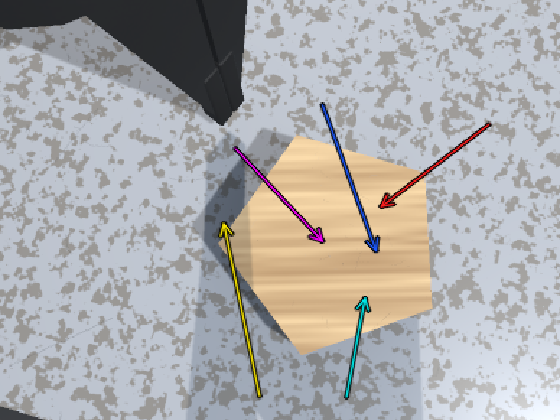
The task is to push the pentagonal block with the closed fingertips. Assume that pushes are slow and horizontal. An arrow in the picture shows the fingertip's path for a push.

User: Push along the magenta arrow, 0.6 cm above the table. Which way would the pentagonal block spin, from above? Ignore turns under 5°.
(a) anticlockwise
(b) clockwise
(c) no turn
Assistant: c
